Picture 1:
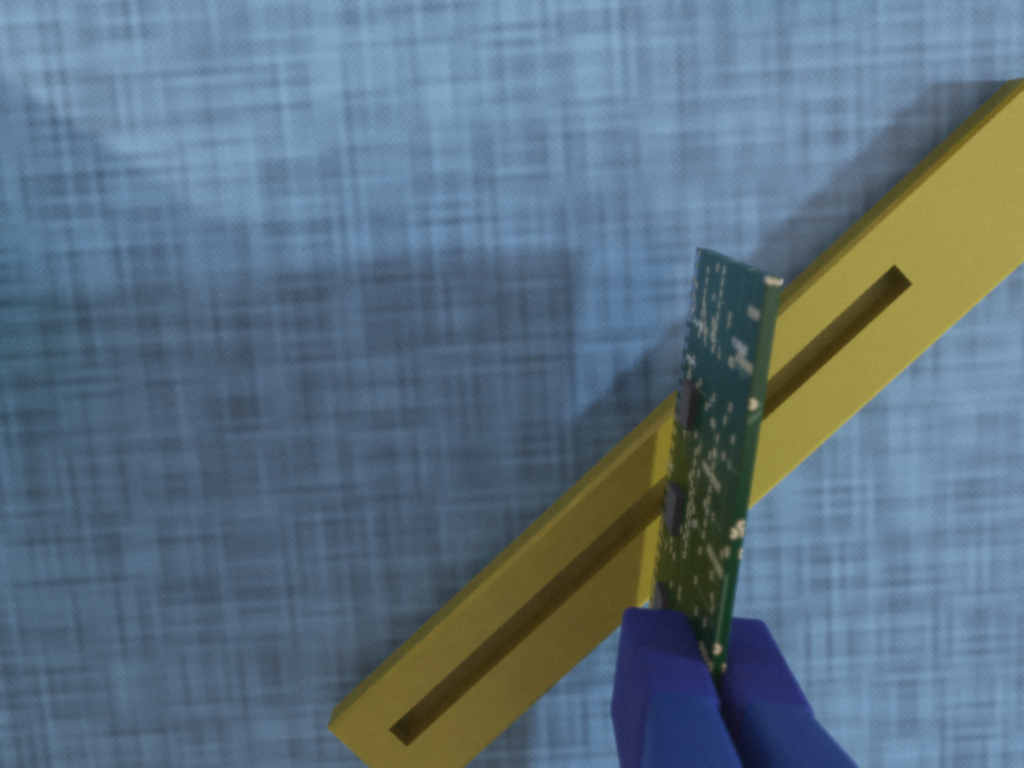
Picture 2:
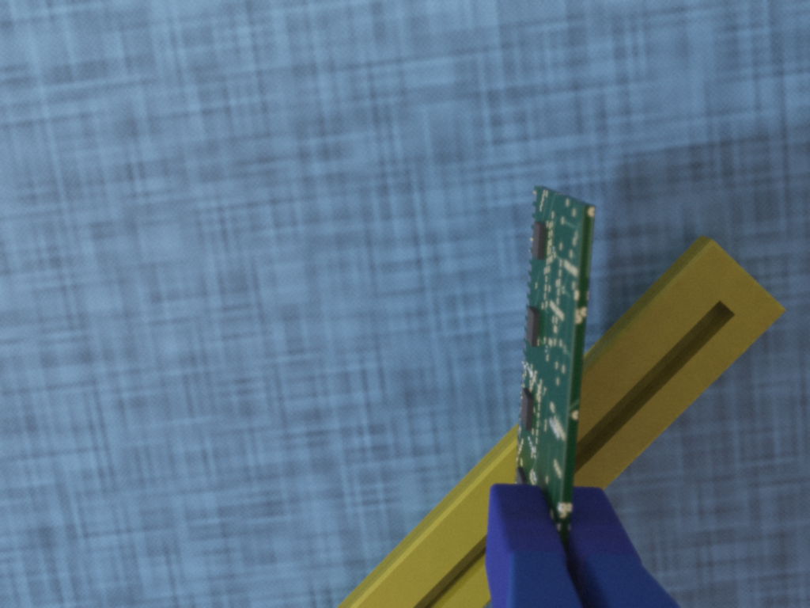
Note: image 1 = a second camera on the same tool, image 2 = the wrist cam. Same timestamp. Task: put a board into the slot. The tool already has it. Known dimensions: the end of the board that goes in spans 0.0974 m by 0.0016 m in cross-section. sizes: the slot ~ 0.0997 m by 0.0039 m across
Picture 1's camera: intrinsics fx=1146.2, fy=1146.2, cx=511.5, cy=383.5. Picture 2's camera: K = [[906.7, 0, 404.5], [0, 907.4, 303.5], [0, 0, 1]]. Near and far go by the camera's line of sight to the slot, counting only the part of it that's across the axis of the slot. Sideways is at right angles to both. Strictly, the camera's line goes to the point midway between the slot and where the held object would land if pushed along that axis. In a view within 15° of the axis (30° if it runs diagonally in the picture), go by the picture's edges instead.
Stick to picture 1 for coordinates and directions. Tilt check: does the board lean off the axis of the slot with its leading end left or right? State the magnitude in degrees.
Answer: right, 1°
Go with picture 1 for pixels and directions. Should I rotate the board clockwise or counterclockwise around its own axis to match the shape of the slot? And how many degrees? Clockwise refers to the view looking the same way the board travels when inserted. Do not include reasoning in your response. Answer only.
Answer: clockwise, 40°
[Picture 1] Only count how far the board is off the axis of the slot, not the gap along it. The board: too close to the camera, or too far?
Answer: Too far
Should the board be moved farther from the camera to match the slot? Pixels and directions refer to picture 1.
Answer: No
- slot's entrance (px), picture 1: x=641, y=514
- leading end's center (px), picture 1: x=656, y=584
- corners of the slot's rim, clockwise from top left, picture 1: x=390, y=727, x=892, y=266, x=910, y=286, x=408, y=745
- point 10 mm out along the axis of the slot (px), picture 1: x=650, y=536
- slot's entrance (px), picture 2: x=533, y=501
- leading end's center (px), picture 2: x=520, y=454
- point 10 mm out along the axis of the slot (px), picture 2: x=540, y=524
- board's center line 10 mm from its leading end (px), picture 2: x=527, y=474
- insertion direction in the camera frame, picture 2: [0.02, -0.19, 0.98]
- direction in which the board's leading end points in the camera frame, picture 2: [0.01, -0.18, 0.98]
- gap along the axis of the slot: 1.7 mm
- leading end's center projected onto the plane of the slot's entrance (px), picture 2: x=519, y=451
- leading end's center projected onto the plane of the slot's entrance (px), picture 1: x=655, y=580
